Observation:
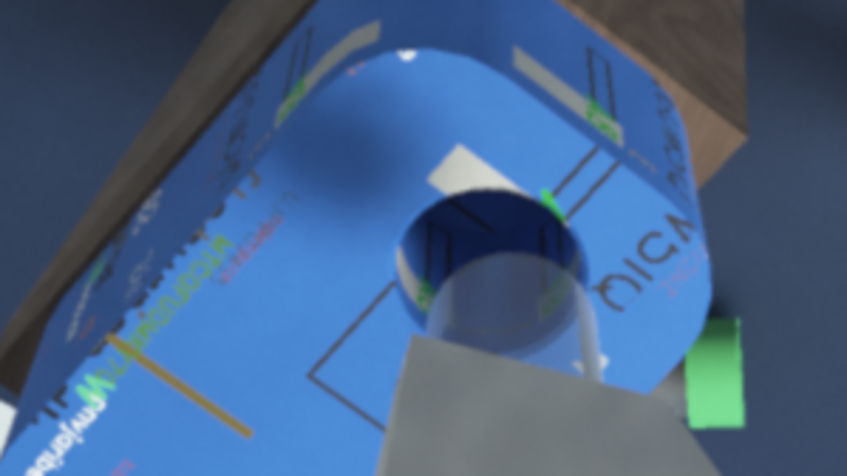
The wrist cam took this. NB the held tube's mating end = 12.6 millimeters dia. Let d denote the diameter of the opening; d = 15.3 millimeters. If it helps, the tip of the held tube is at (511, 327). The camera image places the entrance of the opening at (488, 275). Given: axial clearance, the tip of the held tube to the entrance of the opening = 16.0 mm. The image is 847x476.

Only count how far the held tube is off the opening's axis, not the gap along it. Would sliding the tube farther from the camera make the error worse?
No
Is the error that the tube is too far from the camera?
No
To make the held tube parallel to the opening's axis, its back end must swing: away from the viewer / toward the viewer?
Away
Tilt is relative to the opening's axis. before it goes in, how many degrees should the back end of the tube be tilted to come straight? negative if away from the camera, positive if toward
-6.7°
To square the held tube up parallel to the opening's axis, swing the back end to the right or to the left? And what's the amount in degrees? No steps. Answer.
Left, 0.2°
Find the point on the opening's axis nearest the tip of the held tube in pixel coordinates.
(487, 380)
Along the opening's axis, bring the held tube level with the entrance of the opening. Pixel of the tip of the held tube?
(510, 225)
